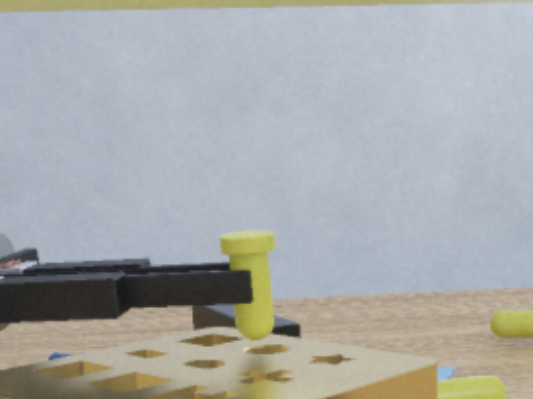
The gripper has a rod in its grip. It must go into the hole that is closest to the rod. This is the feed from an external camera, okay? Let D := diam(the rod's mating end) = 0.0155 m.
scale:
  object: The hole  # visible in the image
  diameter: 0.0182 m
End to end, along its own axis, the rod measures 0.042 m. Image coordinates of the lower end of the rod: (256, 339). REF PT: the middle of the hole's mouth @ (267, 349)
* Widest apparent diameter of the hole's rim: 44 px
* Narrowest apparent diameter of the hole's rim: 9 px
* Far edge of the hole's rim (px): (266, 344)
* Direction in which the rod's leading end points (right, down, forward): [0.07, 0.94, 0.33]
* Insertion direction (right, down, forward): [0.03, 0.96, 0.29]
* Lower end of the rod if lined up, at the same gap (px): (266, 339)
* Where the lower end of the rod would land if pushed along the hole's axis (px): (257, 349)
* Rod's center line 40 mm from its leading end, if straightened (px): (251, 239)

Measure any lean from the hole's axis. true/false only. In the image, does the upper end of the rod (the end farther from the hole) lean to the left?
true

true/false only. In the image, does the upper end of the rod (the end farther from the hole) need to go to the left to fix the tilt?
false

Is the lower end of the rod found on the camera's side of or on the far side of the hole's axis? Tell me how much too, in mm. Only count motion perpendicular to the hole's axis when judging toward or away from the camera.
Can't tell exactly from this view: probably between 12 mm to the camera's side and 5 mm to the far side. A closer look or another angle would help.

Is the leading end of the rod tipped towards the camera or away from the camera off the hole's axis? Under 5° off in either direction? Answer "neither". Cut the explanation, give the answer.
neither

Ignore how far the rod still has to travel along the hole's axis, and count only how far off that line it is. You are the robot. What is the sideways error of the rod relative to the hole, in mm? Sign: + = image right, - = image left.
-4 mm

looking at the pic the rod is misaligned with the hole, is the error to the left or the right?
to the left
